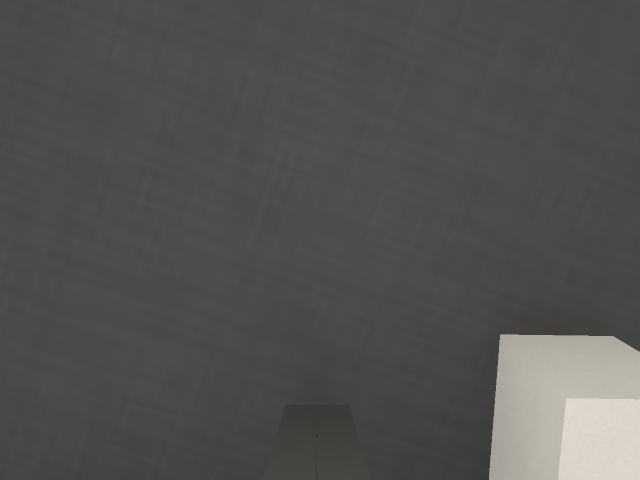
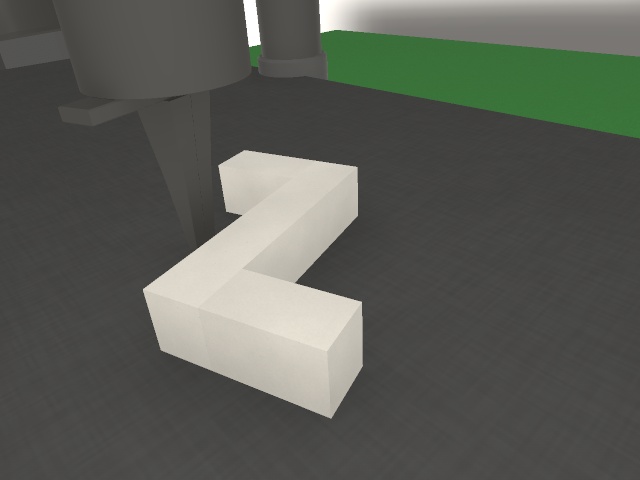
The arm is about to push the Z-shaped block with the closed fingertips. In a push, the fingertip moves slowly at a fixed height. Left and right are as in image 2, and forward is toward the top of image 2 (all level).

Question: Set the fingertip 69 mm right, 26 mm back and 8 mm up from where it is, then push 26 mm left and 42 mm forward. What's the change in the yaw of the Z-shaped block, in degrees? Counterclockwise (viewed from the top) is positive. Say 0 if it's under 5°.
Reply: 12
